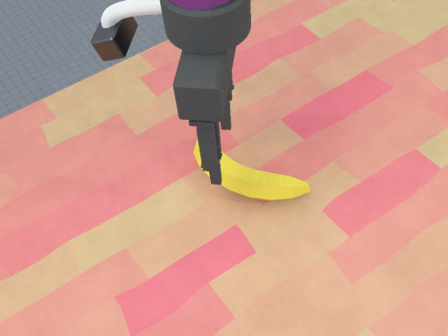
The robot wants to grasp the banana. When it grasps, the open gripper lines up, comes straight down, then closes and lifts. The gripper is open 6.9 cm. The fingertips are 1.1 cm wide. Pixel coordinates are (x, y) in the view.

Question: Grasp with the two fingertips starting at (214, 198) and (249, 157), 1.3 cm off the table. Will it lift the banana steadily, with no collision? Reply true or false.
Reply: true
